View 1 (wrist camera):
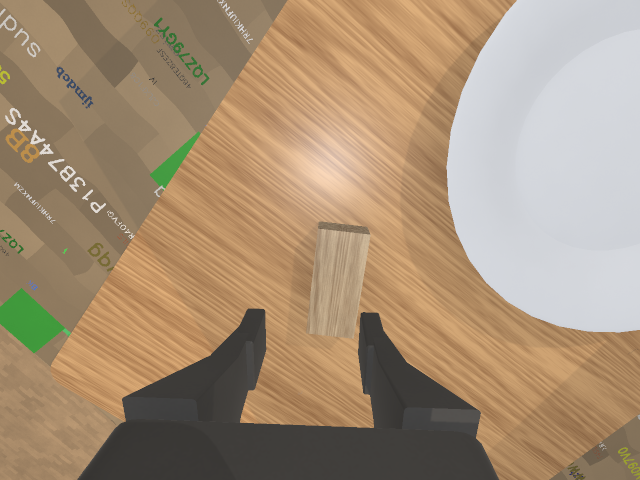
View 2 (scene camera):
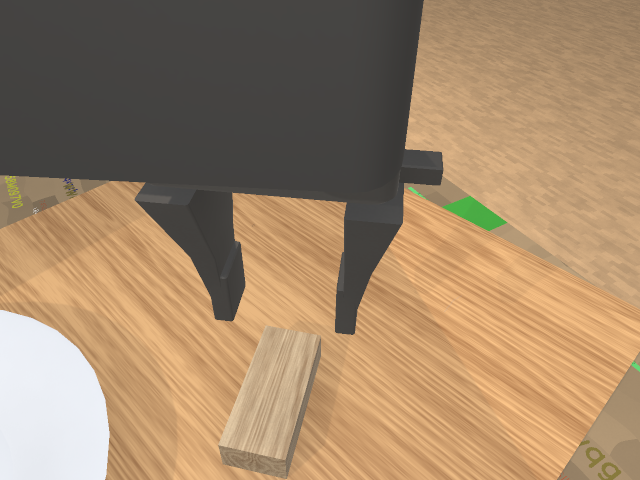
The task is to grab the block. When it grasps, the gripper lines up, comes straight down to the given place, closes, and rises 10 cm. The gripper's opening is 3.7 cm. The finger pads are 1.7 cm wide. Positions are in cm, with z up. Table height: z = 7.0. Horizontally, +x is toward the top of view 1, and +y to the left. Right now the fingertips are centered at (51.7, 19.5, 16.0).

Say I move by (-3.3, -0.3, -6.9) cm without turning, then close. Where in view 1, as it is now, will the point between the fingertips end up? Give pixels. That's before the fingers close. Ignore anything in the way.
(322, 317)

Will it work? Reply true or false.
false
